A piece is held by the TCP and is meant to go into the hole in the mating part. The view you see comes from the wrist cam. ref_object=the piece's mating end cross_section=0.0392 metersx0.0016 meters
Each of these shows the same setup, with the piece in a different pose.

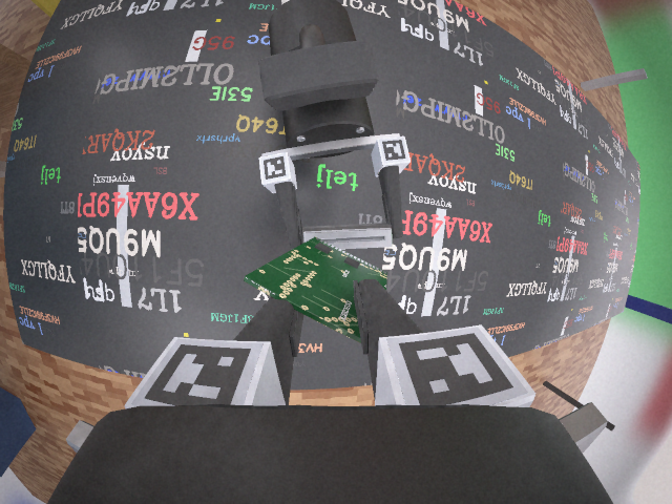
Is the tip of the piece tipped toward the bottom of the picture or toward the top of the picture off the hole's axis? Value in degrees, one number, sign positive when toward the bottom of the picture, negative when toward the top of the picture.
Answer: -1
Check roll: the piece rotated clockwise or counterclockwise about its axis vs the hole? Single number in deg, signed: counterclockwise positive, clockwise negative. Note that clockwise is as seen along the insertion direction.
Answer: -27
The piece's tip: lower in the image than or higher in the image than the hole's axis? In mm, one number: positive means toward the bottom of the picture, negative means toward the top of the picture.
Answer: 5.8
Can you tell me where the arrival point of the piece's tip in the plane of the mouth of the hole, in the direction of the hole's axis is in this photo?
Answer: (348, 250)

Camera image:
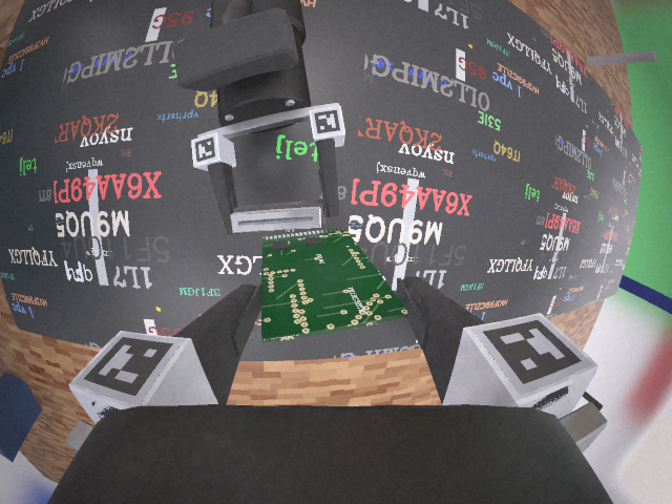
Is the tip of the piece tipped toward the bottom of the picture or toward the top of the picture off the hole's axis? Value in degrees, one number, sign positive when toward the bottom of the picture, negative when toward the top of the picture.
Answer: -7
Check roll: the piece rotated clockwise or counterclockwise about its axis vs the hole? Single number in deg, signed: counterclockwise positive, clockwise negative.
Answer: 0
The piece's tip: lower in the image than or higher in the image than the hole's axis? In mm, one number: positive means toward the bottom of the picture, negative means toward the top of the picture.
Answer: 4.3
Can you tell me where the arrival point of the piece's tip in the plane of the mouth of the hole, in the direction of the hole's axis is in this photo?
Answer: (305, 228)

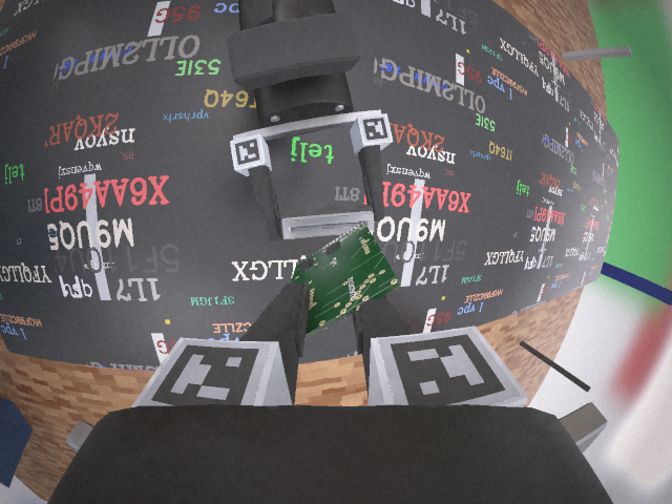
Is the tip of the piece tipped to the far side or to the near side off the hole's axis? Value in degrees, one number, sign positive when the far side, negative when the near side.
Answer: 2
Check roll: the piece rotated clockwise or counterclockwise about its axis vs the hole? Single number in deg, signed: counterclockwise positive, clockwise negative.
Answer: 30
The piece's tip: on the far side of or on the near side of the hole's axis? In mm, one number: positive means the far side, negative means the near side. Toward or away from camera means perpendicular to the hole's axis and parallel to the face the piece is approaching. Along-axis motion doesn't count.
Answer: 6.2
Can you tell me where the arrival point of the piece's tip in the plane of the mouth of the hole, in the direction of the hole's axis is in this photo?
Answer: (328, 239)

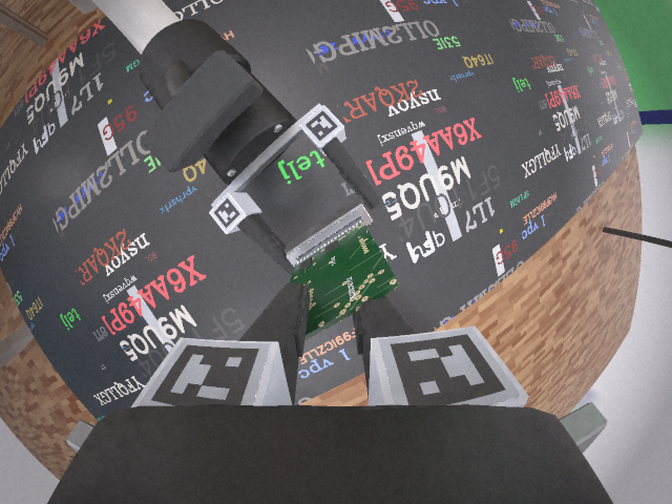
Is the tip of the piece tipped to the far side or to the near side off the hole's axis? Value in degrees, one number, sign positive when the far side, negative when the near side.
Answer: 0
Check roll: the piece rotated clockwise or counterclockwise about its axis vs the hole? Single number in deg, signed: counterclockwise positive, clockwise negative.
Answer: 0
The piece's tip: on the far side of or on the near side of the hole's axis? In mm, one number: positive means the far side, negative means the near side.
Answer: 0.2
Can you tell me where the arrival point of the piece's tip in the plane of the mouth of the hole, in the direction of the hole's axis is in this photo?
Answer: (328, 239)

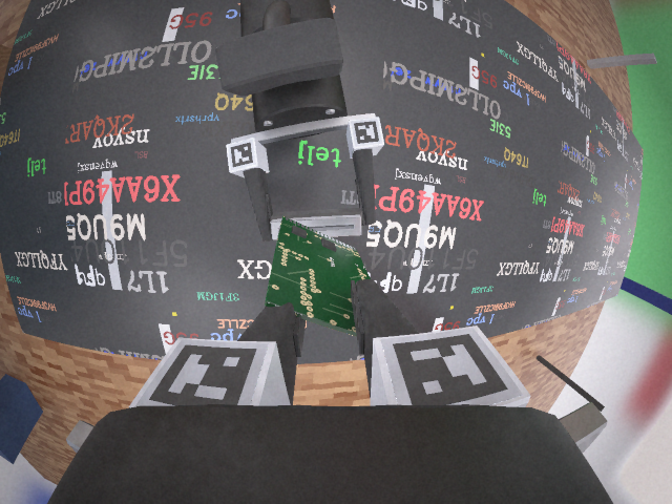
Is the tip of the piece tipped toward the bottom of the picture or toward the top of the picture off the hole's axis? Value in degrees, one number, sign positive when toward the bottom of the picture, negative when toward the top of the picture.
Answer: -7
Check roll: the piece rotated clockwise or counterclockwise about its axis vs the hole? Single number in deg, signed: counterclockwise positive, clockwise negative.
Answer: -30
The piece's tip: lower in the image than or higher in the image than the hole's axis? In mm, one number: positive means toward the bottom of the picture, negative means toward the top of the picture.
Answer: 0.0
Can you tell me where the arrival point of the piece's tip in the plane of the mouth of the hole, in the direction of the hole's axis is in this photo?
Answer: (320, 228)

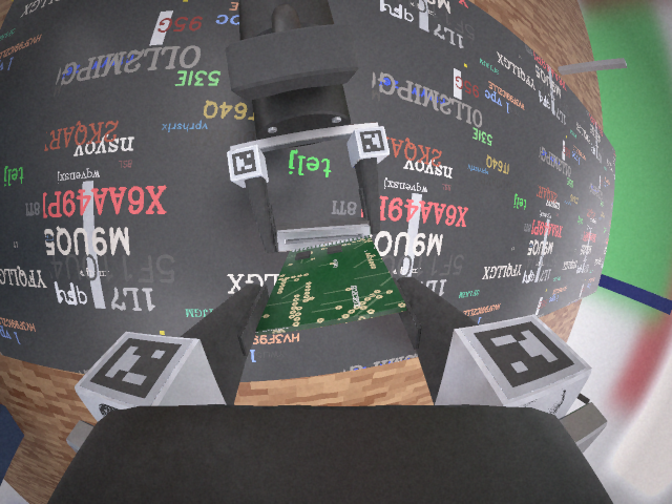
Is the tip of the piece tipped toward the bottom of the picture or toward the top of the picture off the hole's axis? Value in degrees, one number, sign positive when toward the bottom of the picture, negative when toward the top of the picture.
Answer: -3
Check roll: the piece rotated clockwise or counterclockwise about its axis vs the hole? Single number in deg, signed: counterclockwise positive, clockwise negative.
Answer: 8
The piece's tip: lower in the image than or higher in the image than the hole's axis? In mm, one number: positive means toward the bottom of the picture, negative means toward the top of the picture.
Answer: 1.2
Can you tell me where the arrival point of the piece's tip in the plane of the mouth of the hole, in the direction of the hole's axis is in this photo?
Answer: (328, 241)

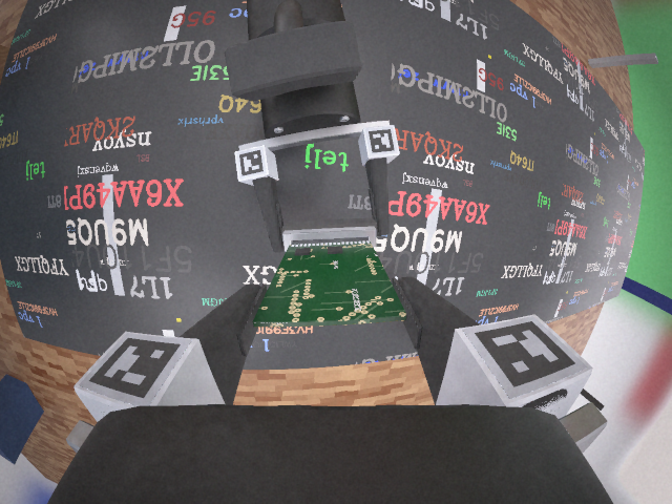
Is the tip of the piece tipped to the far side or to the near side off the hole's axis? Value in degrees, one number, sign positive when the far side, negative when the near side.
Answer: 0
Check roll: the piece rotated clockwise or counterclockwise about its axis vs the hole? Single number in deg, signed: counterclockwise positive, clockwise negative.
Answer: 0
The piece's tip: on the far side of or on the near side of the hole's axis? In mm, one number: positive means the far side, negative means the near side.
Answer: 0.0
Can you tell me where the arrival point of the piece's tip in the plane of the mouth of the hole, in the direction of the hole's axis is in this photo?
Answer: (329, 240)

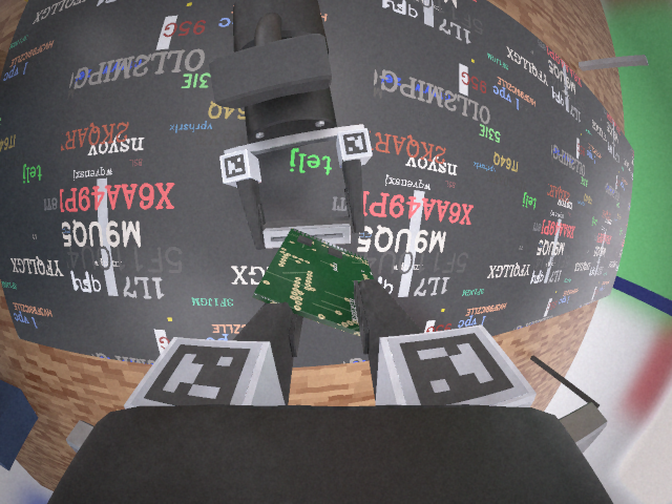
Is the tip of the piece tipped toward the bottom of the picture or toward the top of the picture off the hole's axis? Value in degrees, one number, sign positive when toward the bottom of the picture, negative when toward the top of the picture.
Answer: -1
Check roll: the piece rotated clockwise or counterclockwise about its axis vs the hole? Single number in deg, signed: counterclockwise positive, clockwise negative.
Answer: -26
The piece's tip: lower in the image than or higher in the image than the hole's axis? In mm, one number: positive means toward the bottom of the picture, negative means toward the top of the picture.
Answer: -0.3
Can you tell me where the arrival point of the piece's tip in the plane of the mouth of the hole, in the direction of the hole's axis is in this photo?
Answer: (328, 236)
